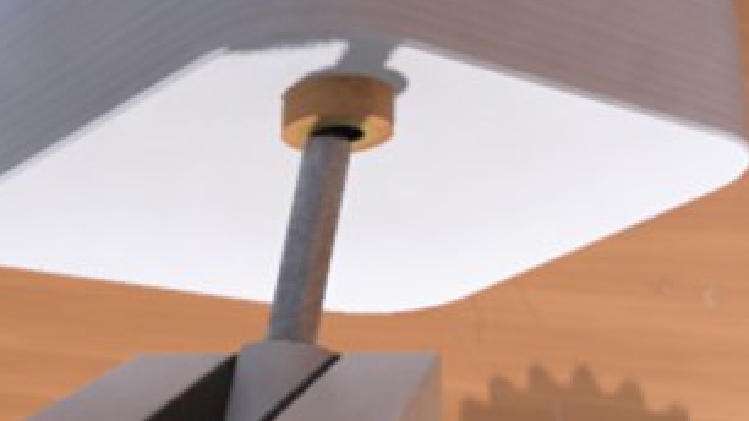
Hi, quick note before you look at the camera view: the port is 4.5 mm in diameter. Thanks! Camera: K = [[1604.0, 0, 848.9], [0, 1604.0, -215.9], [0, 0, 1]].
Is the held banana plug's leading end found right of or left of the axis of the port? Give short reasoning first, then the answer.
Tip at (329, 139), port at (338, 134)
Gap along the axis ≈ 0.4 mm
Pushed straight in, it lands at (329, 135)
Its miss has a component of 8.7 px left
Scale that way ≈ 12.21 px/mm
Offset = 8.7 / 12.21 = 0.7 mm
Answer: Left
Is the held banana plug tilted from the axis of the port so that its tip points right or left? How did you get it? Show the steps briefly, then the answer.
Tip at (329, 139)
20 mm back along its center line: (283, 379)
If it were straight, that would be at (323, 379)
The difference has a component of 39.9 px left
At about 13.4 px/mm, that's 39.9 / 13.4 = 3.0 mm
Its tail end leans asin(3.0 / 20) = 9° that way, so its tip points right
Answer: Right
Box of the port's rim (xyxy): [310, 124, 365, 144]
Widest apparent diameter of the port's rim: 54 px
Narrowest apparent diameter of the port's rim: 20 px
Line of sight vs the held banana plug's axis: 69 degrees
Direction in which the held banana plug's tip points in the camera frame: [0.00, -0.82, 0.57]
